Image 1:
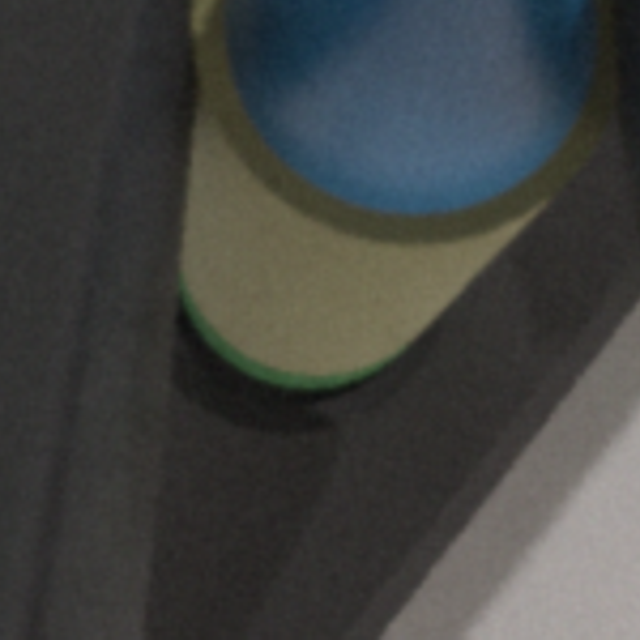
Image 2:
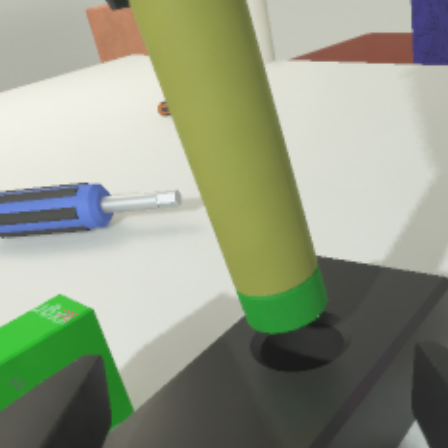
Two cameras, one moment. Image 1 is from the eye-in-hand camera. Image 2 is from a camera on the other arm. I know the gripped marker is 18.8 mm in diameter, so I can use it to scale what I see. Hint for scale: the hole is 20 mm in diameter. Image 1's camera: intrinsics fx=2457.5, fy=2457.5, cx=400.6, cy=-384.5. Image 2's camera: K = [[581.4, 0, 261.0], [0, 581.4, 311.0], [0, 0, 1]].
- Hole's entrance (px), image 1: (291, 261)
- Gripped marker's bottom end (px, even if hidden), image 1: (309, 248)
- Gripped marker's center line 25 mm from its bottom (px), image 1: (334, 192)
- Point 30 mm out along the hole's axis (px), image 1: (266, 200)
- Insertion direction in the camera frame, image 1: [0.01, 0.37, 0.93]
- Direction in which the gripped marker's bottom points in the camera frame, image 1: [-0.10, 0.37, 0.92]
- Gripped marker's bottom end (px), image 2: (287, 310)
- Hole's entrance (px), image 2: (300, 339)
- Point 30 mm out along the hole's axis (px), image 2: (279, 221)
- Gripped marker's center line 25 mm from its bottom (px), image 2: (256, 211)
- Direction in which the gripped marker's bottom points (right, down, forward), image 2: [0.28, 0.80, 0.52]
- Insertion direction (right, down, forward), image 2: [0.18, 0.83, 0.53]
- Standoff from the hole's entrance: 0.0082 m
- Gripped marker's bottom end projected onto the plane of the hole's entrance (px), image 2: (293, 340)
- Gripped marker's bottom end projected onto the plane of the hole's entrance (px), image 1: (314, 263)
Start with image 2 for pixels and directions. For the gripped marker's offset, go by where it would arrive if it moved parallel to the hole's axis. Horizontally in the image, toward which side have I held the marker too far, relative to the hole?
The left.
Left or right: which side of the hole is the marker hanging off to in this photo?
left
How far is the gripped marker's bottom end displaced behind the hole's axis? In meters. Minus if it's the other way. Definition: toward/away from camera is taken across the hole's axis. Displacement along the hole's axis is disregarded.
0.0001
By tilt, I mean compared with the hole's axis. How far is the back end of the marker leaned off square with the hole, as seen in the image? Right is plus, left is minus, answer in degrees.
-6°
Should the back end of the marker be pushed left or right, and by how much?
Right, 6°
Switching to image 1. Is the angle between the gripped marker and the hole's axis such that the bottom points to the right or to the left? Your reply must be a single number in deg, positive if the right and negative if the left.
-6
